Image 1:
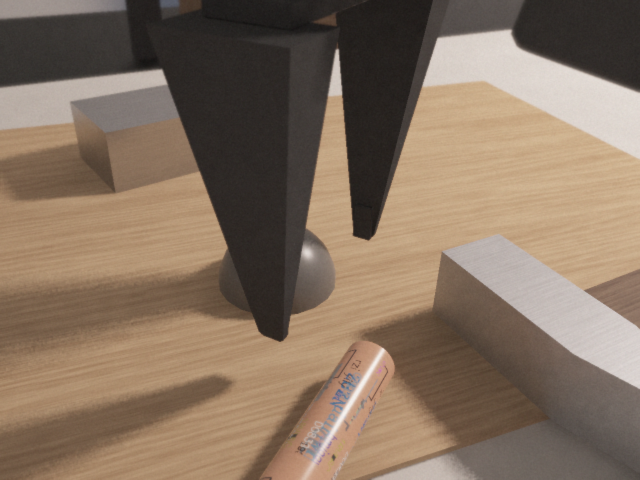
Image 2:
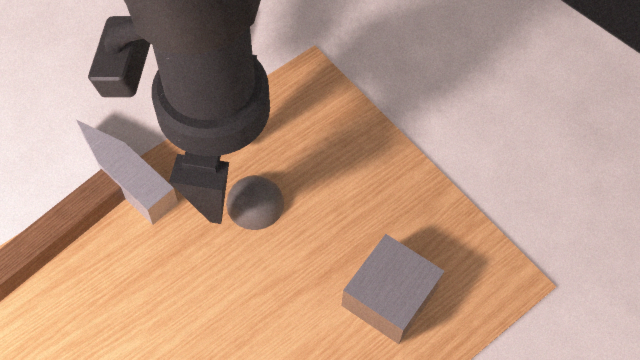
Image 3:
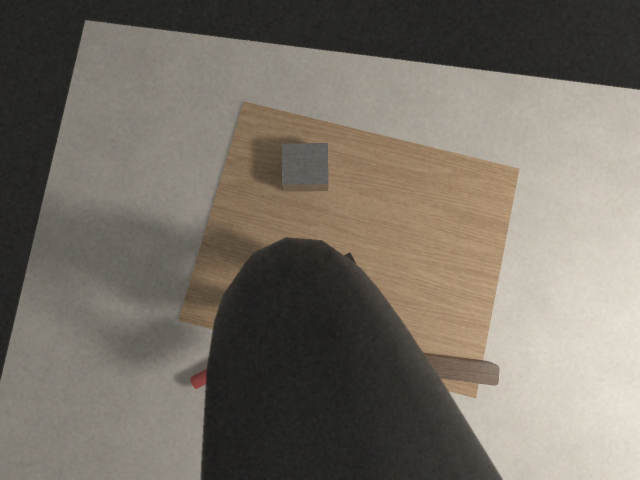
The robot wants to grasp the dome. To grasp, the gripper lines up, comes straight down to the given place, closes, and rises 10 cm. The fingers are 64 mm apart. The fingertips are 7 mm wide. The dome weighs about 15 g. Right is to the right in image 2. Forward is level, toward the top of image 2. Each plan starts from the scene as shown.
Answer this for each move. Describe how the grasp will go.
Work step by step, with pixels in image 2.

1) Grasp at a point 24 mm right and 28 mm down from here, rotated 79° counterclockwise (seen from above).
Open fingertips: (222, 186) and (295, 211)
Their height above the table: -15 mm
Way in: a finger hits the table at (296, 200).
Answer: A finger hits the table on the way in.

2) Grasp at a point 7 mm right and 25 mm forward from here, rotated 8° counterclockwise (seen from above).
Open fingertips: (233, 191) and (239, 122)
Their height above the table: 13 mm
Way in: a finger hits the dome at (236, 189).
Answer: A finger hits the dome on the way in.
